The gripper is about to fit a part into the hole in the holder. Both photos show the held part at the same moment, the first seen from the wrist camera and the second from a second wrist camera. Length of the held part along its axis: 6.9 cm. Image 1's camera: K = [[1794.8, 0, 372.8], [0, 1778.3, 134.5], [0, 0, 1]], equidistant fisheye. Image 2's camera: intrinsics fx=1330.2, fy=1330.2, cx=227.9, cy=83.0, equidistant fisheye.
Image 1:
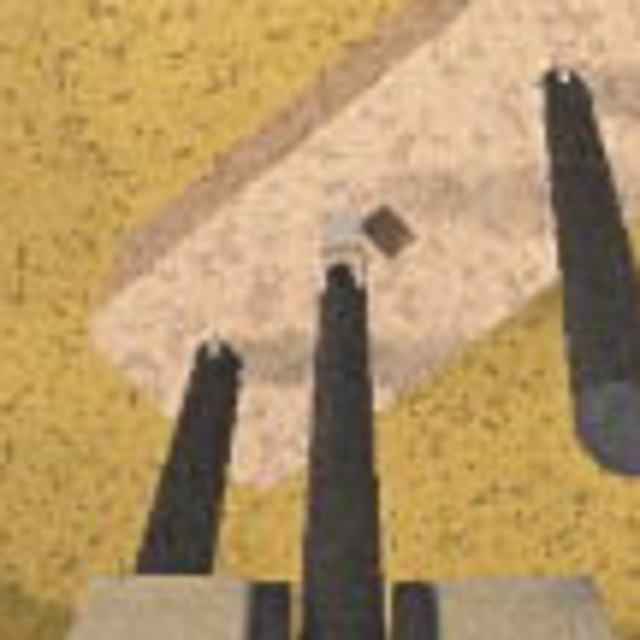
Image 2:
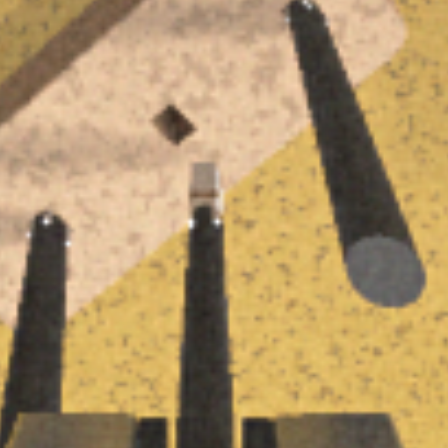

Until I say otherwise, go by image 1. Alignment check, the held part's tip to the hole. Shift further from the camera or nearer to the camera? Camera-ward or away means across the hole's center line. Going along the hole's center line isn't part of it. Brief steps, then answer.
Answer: Image 1: tip at (343, 228), hole at (386, 232)
Image 2: tip at (205, 177), hole at (173, 125)
Let g be the gap along the axis, d the offset away from image 1's camera, and s the offset to the right in image 1
s ≈ -3.9 mm
In image 1 it looks -0.1 mm out along the axis: 0.43 g + 0.9 d + 0.03 s = -0.1
In image 2 it looks 6.5 mm out along the axis: 0.43 g - 0.9 d - 0.1 s = 6.5
Solving: g = 7.1 mm, d = -3.4 mm
=> further

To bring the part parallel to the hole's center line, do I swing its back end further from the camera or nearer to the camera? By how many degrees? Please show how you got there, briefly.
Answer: If it were straight, the part would be seen about 25° from end-on
It's seen about 26° from end-on
Its back end leans 26 - 25 = 1° further from the camera, so its tip points nearer to the camera
=> nearer, 1°

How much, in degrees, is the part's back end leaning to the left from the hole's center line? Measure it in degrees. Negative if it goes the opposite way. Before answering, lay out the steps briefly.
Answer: Tip at (343, 228)
50 mm back along its center line: (342, 572)
If it were straight, that would be at (305, 562)
The difference has a component of 37.9 px to the right
At about 15.9 px/mm, that's 37.9 / 15.9 = 2.4 mm
Its back end leans asin(2.4 / 50) = 3° that way, so its tip points to the left
=> -3

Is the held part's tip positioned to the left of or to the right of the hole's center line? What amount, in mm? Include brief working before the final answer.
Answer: Tip at (343, 228), hole at (386, 232)
Gap along the axis ≈ 7.2 mm
Pushed straight in, it lands at (346, 195)
Its miss has a component of 42.5 px to the left
Scale that way ≈ 10.93 px/mm
Offset = 42.5 / 10.93 = 3.9 mm
=> left, 3.9 mm

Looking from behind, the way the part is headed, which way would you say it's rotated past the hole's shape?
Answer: Clockwise.

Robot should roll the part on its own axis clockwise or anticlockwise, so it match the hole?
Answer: anticlockwise
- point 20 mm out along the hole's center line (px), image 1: (380, 335)
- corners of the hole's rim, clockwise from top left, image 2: (149, 121), (171, 102), (197, 128), (175, 147)
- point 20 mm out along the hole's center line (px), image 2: (177, 204)
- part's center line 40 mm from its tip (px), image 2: (205, 373)
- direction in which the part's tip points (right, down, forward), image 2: [-0.01, -0.39, 0.92]
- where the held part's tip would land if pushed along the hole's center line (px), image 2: (203, 150)

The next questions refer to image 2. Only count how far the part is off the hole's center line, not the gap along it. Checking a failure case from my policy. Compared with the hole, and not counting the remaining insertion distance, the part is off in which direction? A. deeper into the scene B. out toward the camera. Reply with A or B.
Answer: A

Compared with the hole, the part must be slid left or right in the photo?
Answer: Left

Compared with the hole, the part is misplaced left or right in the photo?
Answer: Right
